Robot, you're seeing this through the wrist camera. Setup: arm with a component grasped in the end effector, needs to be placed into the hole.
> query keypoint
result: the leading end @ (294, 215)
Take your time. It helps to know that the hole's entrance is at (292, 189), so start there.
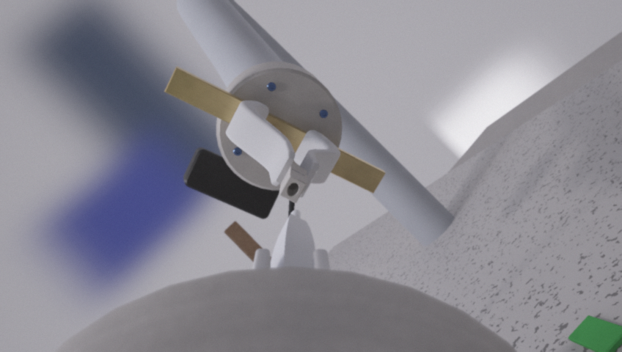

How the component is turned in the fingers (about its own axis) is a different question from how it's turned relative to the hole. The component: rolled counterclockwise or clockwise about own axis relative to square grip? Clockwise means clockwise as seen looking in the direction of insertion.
Clockwise

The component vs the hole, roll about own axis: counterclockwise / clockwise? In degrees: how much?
1 degree counterclockwise
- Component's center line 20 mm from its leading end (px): (293, 236)
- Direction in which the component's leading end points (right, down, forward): [-0.01, -0.26, 0.97]
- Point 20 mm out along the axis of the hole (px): (291, 205)
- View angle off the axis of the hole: 17 degrees
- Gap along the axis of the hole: 29.7 mm
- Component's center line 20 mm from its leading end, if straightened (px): (293, 236)
